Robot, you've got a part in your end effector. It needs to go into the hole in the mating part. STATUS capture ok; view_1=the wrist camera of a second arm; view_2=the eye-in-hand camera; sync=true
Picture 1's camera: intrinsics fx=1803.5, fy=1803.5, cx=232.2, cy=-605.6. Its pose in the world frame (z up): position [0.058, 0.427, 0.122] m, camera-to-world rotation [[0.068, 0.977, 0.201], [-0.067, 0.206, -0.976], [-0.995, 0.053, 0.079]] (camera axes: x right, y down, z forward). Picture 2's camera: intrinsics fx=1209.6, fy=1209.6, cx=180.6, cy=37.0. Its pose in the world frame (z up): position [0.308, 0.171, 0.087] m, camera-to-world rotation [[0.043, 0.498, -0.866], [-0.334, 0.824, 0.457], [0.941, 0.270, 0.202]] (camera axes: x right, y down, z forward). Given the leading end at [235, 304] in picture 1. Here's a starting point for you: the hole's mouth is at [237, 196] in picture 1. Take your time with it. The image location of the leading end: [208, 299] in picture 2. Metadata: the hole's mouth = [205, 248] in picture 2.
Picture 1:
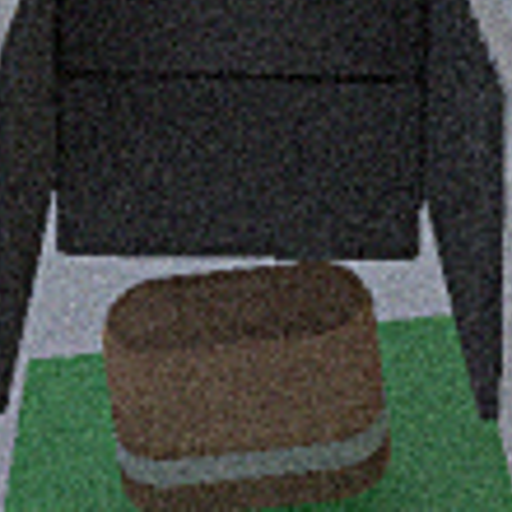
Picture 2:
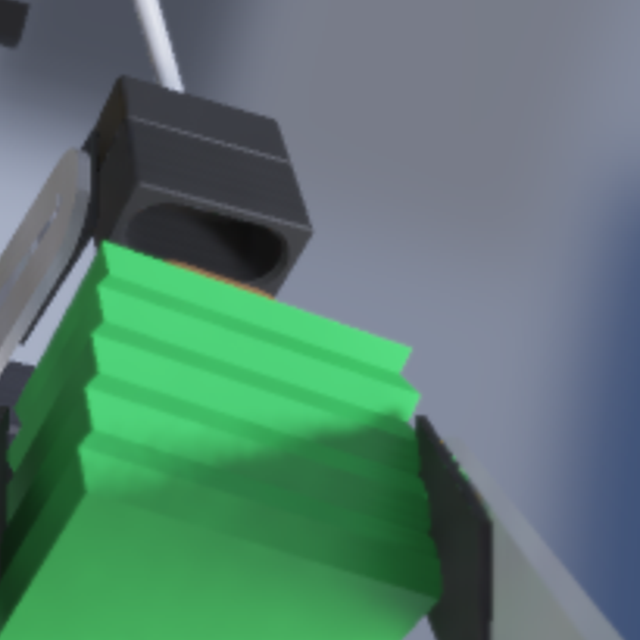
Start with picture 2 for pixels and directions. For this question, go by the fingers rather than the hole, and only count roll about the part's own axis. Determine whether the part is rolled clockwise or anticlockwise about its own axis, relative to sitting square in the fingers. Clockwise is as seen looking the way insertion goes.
Clockwise

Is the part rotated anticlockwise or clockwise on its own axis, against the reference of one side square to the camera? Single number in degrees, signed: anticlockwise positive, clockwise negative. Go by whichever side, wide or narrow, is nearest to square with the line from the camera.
-24.4

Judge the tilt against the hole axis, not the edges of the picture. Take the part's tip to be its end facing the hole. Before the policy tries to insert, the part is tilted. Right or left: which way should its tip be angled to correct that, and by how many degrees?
Left, 8.0 degrees

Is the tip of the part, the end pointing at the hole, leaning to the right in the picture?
Yes

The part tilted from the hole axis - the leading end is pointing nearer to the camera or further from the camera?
Further

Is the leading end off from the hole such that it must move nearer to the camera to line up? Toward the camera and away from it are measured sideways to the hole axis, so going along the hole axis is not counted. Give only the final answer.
Yes

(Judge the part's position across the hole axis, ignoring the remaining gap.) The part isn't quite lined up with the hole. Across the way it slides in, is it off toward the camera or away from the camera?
away
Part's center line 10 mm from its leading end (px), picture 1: [248, 404]
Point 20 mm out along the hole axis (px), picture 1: [233, 390]
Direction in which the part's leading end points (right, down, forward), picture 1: [-0.12, -0.98, -0.16]
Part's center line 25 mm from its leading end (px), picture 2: [207, 430]
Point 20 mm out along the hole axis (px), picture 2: [225, 341]
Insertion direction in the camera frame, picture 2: [-0.12, -0.52, 0.85]
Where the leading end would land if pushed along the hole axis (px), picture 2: [199, 258]
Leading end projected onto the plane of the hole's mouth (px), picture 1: [237, 213]

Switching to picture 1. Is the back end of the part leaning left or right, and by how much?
Right, 7.8°

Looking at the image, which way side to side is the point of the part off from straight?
Left
